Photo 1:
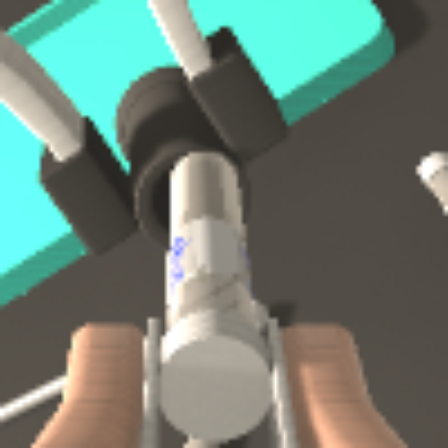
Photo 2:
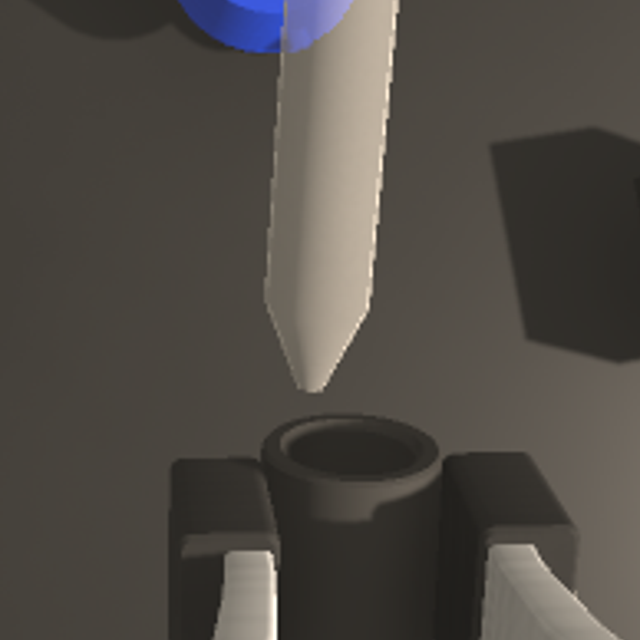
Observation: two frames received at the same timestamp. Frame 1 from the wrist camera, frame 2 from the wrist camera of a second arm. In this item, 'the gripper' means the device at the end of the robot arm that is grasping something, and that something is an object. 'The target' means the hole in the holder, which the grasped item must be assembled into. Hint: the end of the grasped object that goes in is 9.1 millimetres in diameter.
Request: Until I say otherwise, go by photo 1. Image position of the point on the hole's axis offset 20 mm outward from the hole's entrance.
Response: (205, 255)
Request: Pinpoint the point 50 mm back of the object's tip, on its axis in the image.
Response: (210, 296)
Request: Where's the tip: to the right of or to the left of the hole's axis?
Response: right
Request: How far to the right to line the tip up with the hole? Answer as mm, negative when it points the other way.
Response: -2.7
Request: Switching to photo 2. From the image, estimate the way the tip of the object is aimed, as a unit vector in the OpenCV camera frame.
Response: [-0.05, 0.94, 0.34]
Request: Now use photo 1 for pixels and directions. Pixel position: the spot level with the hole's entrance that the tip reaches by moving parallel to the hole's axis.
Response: (197, 146)
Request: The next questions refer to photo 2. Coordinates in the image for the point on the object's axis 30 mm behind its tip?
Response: (336, 55)
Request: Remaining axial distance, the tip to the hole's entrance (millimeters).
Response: 8.8 mm
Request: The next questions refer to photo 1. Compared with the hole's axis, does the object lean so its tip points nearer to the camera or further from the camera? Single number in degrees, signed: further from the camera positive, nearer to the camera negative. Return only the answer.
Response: 4
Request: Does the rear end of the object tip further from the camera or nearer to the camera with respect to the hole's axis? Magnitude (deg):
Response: nearer, 4°
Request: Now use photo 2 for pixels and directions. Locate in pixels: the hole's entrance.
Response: (351, 445)
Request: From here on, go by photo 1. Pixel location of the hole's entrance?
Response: (193, 202)
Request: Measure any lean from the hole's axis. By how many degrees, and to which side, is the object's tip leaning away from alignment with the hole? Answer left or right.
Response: 3 degrees, right
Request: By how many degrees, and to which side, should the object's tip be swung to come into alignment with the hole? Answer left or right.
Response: 3 degrees, left
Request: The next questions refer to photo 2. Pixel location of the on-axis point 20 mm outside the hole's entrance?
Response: (359, 244)
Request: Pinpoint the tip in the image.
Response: (310, 386)
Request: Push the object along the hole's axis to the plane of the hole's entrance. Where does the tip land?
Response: (307, 477)
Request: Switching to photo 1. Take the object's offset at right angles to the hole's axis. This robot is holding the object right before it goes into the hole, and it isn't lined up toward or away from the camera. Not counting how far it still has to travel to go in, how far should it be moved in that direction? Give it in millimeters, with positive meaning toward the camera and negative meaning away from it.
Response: -8.4 mm
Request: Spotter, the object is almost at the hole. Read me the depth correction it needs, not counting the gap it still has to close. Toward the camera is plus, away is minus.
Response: -8.4 mm
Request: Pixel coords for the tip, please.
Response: (203, 166)
